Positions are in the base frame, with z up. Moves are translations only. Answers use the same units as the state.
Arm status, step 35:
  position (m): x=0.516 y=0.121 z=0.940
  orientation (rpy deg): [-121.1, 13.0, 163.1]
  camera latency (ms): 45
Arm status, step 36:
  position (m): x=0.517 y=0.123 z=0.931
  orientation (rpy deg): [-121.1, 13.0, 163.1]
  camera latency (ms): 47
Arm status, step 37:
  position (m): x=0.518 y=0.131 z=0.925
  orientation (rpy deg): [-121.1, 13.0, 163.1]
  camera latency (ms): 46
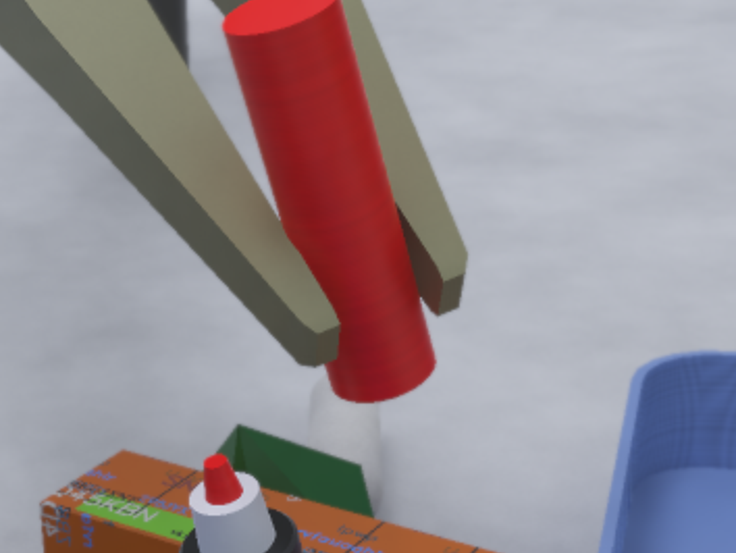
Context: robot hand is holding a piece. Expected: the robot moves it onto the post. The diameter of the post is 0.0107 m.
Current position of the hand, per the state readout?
x=0.518 y=0.131 z=0.925

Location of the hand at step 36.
x=0.517 y=0.123 z=0.931
